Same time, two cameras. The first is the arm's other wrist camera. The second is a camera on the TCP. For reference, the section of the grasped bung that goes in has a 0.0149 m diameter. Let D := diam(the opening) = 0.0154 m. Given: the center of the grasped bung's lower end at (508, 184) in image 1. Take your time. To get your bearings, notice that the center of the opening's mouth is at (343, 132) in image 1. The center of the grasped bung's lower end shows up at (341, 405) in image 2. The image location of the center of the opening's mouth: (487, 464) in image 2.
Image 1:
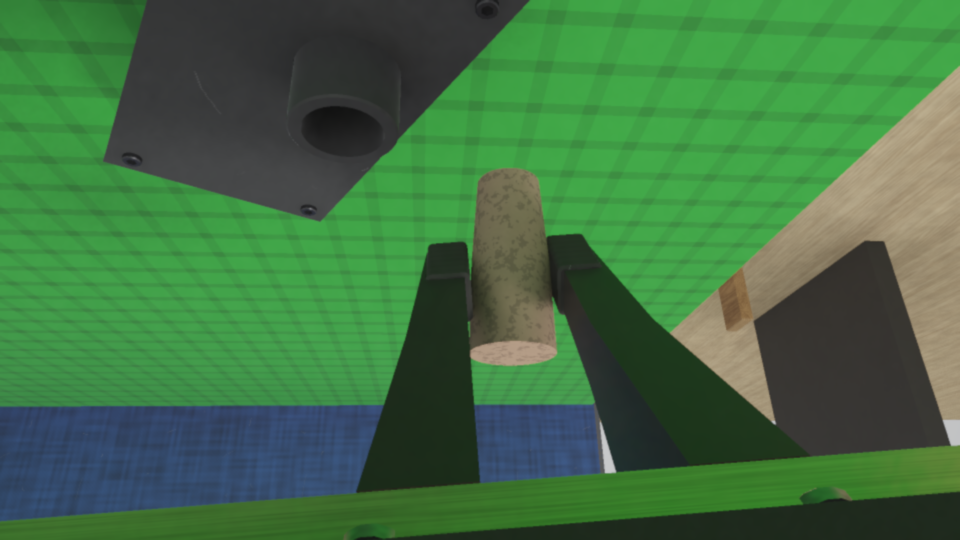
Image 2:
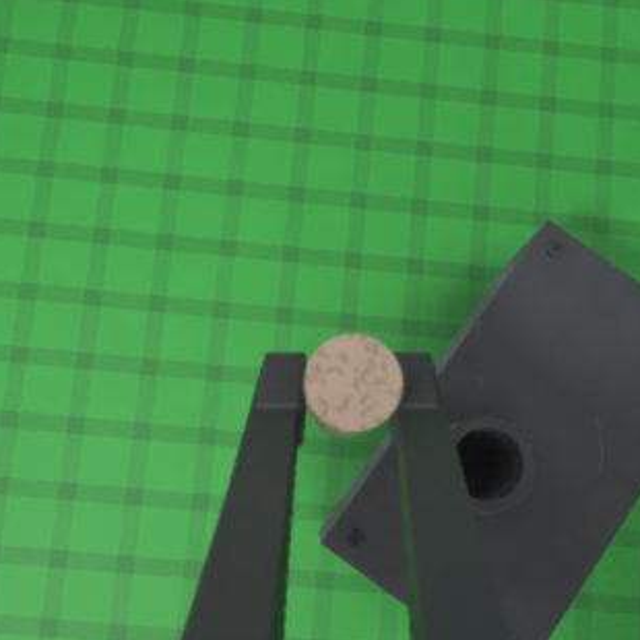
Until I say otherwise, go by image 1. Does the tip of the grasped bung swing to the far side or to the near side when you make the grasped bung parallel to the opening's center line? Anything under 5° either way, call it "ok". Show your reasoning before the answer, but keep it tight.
Tip at (508, 184)
30 mm back along its center line: (512, 326)
If it were straight, that would be at (514, 324)
The difference has a component of 1.3 px to the far side
At about 1.98 px/mm, that's 1.3 / 1.98 = 0.7 mm
Its back end leans asin(0.7 / 30) = 1° that way, so its tip points to the near side
Final answer: ok

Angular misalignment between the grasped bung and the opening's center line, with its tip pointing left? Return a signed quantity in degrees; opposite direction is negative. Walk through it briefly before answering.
Tip at (508, 184)
30 mm back along its center line: (512, 326)
If it were straight, that would be at (514, 324)
The difference has a component of 2.3 px left
At about 5.44 px/mm, that's 2.3 / 5.44 = 0.4 mm
Its back end leans asin(0.4 / 30) = 1° that way, so its tip points right
Final answer: -1

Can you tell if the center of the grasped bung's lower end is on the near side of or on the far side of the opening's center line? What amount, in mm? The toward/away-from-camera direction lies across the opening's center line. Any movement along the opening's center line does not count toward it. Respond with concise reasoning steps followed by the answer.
Image 1: tip at (508, 184), opening at (343, 132)
Image 2: tip at (341, 405), opening at (487, 464)
Let g be the gap along the axis, d the offset away from image 1's camera, and s the offset to the right in image 1
s ≈ 32.2 mm
In image 1 it looks 5.9 mm out along the axis: 0.81 g + 0.59 d - 0.1 s = 5.9
In image 2 it looks -13.2 mm across the axis (down is positive): -0.99 d - 0.13 s = -13.2
Solving: g = 4.6 mm, d = 9.1 mm
Final answer: Far side, 9.1 mm
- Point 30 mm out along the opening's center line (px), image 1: (330, 279)
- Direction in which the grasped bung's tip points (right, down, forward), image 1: [-0.01, -0.92, 0.40]
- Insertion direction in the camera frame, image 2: [-0.05, 0.13, 0.99]
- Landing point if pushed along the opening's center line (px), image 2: (340, 407)
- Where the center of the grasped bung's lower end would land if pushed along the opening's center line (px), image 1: (507, 165)

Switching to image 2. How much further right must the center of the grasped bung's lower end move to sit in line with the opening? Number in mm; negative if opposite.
31.2

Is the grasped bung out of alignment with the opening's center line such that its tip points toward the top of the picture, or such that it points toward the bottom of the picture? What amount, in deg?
Down, 1°
